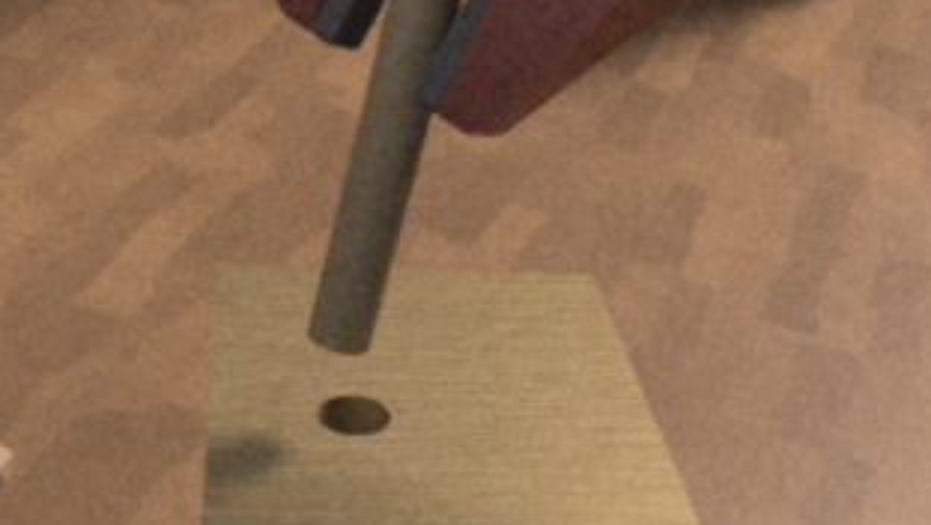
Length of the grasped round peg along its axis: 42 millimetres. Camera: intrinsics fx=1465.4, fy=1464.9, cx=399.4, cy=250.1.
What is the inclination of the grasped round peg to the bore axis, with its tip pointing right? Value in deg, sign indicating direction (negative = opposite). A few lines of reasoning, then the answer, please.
Tip at (338, 339)
20 mm back along its center line: (395, 117)
If it were straight, that would be at (353, 120)
The difference has a component of 41.4 px right
At about 12.6 px/mm, that's 41.4 / 12.6 = 3.3 mm
Its rear end leans asin(3.3 / 20) = 9° that way, so its tip points left
Answer: -9
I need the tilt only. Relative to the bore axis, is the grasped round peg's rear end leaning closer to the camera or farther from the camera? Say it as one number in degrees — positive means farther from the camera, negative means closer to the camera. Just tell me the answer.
7
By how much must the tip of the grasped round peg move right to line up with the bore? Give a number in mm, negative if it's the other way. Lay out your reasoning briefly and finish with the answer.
Tip at (338, 339), bore at (354, 415)
Gap along the axis ≈ 8.9 mm
Pushed straight in, it lands at (332, 426)
Its miss has a component of 20.4 px left
Scale that way ≈ 11.34 px/mm
Offset = 20.4 / 11.34 = 1.8 mm
Answer: 1.8
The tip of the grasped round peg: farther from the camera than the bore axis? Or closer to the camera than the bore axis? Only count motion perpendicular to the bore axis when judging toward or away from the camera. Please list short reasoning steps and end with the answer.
Tip at (338, 339), bore at (354, 415)
Gap along the axis ≈ 8.9 mm
Pushed straight in, it lands at (332, 426)
Its miss has a component of 13.2 px closer to the camera
Scale that way ≈ 6.33 px/mm
Offset = 13.2 / 6.33 = 2.1 mm
Answer: Closer
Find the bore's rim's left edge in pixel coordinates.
(317, 412)
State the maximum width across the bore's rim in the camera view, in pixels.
73 px
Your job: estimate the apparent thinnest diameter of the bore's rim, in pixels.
40 px
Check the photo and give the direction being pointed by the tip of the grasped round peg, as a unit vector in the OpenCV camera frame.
[-0.24, 0.91, 0.34]
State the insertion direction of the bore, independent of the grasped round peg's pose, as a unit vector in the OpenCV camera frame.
[-0.08, 0.89, 0.45]
